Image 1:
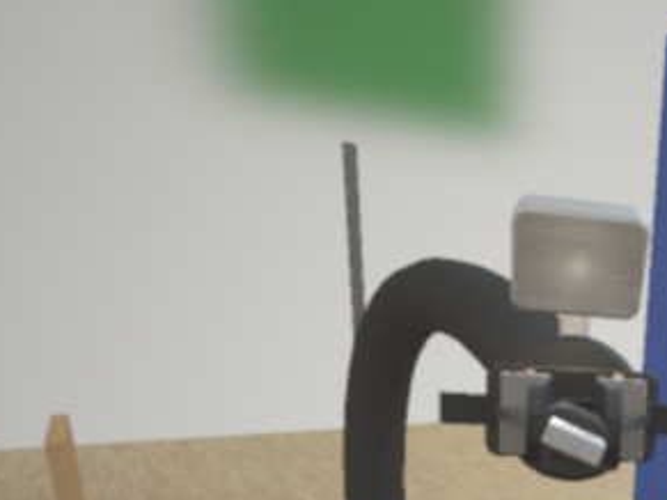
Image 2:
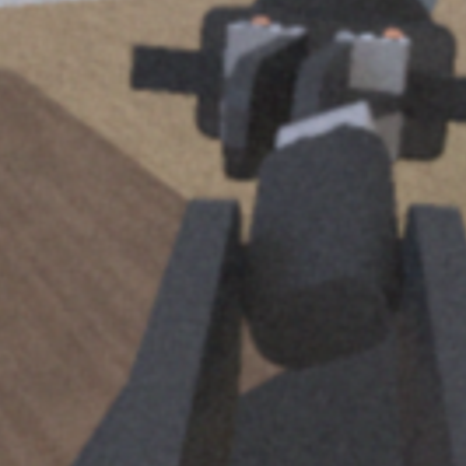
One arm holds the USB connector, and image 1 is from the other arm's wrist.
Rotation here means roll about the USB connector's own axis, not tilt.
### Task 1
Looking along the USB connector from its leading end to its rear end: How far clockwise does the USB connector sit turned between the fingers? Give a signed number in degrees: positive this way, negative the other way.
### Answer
21
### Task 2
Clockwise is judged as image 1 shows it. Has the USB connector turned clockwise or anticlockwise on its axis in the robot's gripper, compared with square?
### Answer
clockwise
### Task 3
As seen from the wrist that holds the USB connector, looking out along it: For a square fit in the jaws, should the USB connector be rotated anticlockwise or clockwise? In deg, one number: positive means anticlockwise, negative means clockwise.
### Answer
-21
